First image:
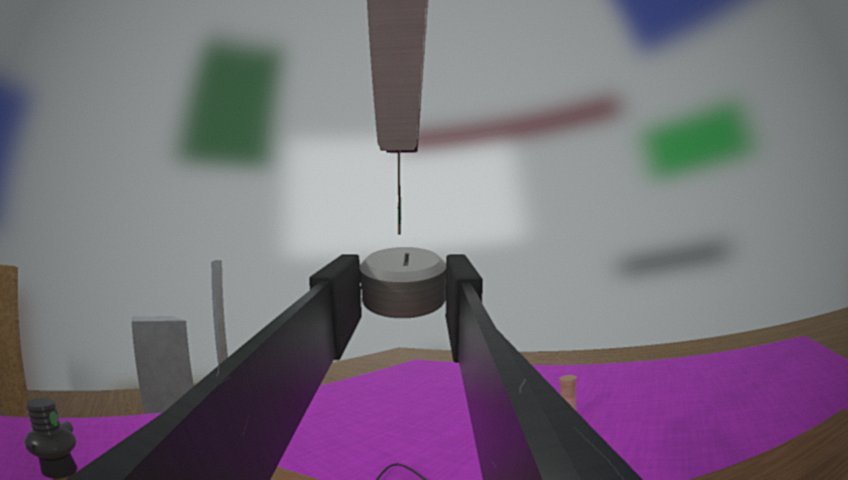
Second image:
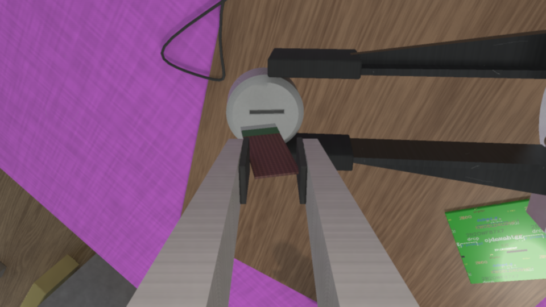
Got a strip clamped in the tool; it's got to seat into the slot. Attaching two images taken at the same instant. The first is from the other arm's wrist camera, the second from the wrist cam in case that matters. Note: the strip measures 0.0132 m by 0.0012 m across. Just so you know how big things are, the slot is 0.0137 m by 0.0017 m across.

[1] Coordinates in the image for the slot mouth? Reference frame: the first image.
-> (406, 258)
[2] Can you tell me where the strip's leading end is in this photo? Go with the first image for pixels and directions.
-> (399, 228)
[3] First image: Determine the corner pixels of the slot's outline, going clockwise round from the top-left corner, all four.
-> (405, 252), (409, 252), (407, 265), (402, 265)
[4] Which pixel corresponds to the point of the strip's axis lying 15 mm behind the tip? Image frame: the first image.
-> (399, 188)
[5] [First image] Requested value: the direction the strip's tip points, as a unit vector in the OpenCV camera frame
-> [-0.01, 0.92, 0.38]
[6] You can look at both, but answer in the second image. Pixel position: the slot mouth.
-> (267, 111)
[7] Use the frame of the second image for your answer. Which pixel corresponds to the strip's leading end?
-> (257, 126)
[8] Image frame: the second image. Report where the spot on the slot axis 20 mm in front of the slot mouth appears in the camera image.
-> (269, 129)
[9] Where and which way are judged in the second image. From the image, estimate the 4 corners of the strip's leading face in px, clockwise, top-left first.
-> (240, 126), (275, 123), (275, 126), (240, 129)
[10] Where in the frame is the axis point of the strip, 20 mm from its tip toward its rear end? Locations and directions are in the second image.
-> (265, 146)
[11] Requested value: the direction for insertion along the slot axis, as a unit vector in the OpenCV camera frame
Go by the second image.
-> [-0.07, -0.40, 0.91]
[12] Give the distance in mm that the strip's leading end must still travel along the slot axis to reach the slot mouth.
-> 10.1 mm
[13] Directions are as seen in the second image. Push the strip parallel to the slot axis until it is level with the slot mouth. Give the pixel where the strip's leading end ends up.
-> (257, 117)
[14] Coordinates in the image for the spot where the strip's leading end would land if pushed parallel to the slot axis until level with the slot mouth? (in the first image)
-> (400, 255)
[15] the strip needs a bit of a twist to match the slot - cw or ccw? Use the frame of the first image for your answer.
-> cw
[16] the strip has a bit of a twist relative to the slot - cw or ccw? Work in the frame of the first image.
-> ccw
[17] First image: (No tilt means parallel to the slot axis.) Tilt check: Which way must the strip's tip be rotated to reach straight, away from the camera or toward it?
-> The tip must be rotated 6° toward the camera.
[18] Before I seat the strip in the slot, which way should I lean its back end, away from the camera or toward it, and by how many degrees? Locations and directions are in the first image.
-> Away from the camera, by 6 degrees.
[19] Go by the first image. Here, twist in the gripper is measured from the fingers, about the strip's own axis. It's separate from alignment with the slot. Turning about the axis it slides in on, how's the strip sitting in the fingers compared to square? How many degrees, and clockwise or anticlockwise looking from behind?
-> 3 degrees anticlockwise
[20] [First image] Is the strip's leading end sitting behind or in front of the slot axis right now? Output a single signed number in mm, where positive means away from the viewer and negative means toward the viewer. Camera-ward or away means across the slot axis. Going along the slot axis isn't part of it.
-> 4.1
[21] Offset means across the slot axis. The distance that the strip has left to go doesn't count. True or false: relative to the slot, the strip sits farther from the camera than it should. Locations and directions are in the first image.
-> True
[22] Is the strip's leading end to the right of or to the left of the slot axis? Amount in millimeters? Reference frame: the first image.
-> 2.2 mm left
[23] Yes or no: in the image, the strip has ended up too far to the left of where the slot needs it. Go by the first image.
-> Yes
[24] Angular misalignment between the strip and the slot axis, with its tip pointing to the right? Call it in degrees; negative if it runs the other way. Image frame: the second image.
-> -6
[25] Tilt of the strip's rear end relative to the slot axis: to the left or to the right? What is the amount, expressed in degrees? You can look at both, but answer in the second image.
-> 6 deg right
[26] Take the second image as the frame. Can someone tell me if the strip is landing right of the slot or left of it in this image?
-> It's landing left of it.
